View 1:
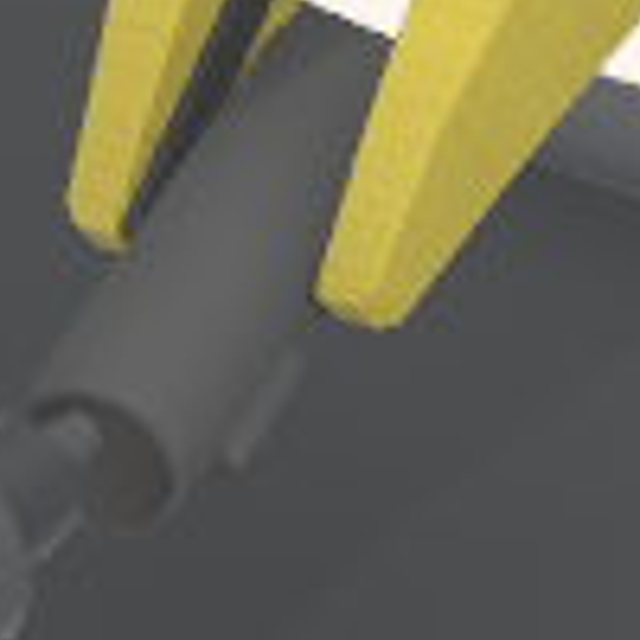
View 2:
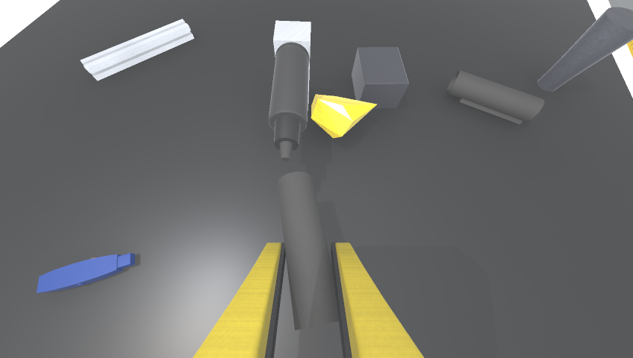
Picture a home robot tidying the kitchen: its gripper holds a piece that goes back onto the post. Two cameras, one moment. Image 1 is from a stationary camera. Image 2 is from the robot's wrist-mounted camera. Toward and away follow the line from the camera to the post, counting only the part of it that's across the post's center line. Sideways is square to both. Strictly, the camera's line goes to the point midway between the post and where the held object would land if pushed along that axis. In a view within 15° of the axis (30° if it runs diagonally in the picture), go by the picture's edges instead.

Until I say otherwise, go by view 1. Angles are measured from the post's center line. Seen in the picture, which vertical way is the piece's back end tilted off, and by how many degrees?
Up, 13°
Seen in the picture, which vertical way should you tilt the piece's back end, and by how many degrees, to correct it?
Down, 13°
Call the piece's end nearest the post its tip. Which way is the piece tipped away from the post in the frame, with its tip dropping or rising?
dropping
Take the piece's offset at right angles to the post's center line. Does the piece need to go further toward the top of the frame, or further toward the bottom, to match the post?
Further toward the top
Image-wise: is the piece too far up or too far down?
Too far down
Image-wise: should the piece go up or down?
Up
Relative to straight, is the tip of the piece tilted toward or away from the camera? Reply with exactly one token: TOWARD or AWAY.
TOWARD
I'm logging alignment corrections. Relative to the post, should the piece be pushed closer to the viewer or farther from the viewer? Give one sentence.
It should be pushed closer to the viewer.
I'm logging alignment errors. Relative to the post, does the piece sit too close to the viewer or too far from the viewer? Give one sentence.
It sits too far from the viewer.
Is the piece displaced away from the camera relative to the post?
Yes
